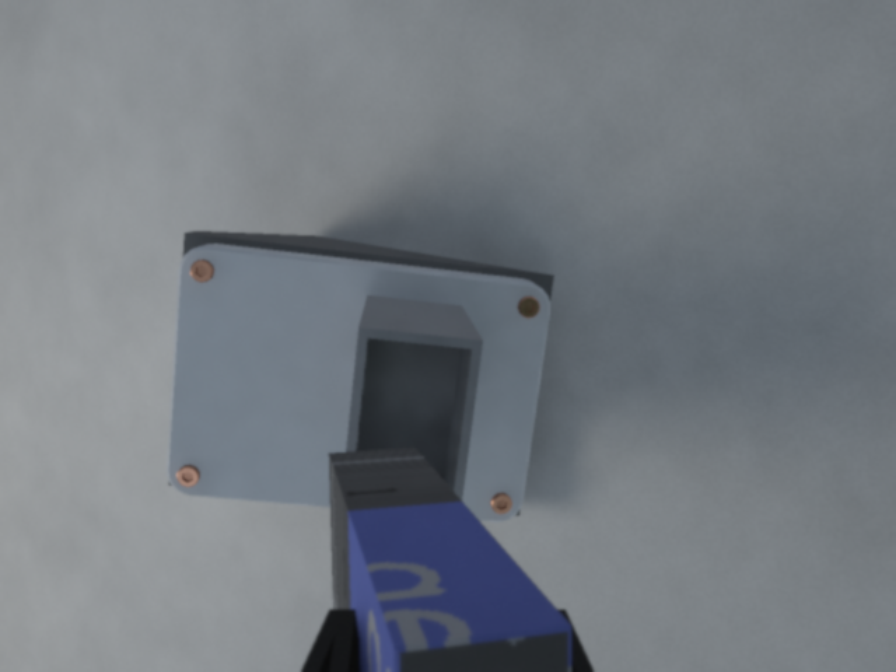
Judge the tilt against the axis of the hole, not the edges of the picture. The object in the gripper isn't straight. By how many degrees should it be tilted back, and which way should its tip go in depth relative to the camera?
7°, tip toward the camera
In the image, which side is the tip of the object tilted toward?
Left
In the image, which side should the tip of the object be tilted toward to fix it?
Right
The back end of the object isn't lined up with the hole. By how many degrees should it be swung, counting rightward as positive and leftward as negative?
-9°
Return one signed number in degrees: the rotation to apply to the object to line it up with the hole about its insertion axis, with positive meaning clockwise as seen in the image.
7
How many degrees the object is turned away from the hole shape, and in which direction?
7° counterclockwise
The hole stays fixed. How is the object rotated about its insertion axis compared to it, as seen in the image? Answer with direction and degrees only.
counterclockwise 7 degrees
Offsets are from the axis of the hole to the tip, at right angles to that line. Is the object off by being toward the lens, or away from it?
Away from the lens, 10 mm.
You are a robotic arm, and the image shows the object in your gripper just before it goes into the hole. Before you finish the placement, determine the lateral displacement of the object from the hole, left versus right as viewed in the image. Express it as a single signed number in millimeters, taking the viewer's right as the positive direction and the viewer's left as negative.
-6 mm
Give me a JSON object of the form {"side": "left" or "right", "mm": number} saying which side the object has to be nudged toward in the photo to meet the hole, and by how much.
{"side": "right", "mm": 6}
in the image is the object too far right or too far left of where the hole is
too far left
